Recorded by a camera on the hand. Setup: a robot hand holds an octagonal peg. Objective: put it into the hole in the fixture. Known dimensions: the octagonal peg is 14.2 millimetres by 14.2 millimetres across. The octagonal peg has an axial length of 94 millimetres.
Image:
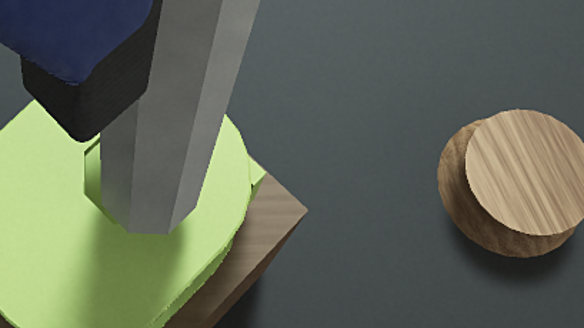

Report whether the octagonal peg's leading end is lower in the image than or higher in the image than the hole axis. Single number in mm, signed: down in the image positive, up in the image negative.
4

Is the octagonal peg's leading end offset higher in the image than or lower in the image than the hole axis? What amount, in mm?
Lower, 4 mm

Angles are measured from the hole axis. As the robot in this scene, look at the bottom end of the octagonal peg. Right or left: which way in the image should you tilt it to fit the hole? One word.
right

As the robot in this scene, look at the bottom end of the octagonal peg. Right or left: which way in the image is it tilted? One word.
left

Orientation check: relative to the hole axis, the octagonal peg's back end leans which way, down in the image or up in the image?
Up

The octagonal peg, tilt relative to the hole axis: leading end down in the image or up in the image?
Down

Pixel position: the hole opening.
(135, 172)

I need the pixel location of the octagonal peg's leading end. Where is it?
(148, 186)

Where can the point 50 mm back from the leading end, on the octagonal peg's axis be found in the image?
(164, 66)

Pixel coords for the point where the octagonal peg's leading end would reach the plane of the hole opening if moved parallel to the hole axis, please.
(148, 196)

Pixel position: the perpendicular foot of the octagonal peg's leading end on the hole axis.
(135, 162)
